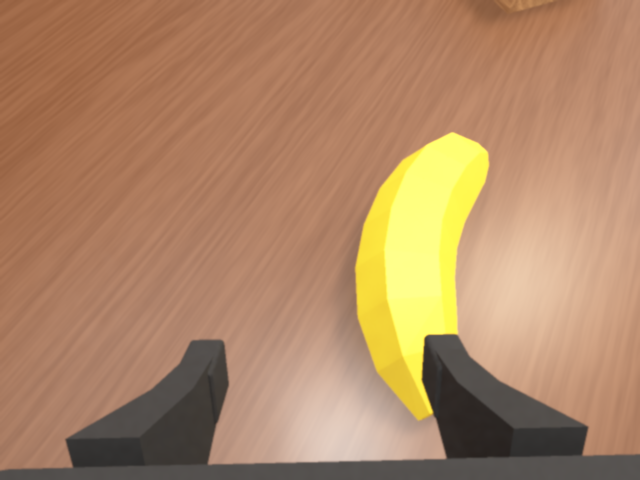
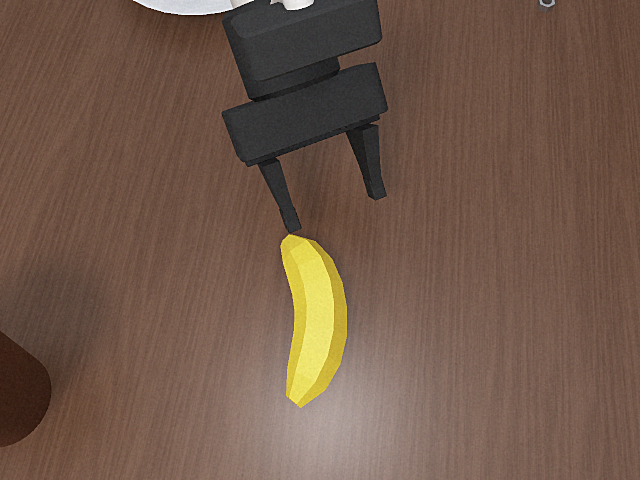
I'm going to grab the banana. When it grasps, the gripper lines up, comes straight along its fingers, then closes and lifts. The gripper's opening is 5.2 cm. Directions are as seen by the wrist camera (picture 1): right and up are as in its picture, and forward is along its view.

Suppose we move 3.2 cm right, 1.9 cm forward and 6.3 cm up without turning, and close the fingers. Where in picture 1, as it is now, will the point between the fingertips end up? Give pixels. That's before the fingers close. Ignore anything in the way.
(428, 140)

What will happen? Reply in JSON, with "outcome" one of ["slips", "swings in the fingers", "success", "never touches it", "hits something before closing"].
{"outcome": "never touches it"}

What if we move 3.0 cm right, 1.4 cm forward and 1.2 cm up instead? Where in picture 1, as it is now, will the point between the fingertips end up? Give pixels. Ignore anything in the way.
(422, 308)

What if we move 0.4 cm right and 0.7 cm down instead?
(339, 386)

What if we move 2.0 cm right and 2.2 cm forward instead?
(386, 340)
